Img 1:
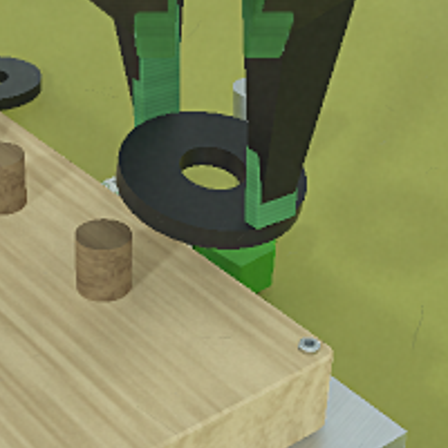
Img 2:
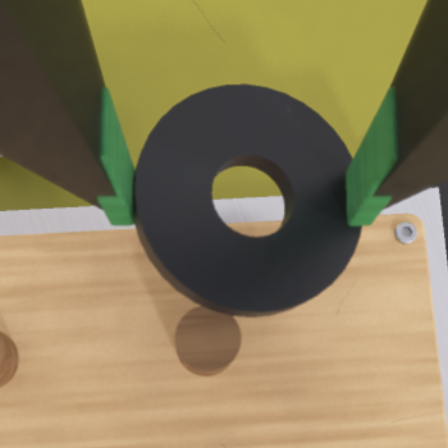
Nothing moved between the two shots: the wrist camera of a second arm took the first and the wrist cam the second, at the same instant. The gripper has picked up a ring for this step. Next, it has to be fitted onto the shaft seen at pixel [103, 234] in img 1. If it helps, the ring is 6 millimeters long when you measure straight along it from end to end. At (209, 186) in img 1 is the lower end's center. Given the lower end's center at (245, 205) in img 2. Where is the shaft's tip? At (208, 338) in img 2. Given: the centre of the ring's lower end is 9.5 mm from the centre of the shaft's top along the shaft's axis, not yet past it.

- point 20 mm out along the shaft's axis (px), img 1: (102, 167)
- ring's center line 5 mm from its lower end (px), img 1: (212, 171)
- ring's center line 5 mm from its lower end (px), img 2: (251, 197)
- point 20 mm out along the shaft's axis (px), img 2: (211, 325)
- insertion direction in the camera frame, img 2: [-0.04, 0.15, 0.99]
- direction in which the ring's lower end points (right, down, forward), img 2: [-0.23, 0.17, 0.96]
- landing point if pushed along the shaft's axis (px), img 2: (242, 217)
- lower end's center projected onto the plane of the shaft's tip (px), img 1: (207, 217)

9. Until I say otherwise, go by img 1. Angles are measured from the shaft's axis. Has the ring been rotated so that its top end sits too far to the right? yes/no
yes

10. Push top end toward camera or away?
away

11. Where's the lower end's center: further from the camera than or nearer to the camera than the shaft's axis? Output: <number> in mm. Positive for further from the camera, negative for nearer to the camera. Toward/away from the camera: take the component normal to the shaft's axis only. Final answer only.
9

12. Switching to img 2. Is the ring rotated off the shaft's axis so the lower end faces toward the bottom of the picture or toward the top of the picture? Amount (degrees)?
down, 1°
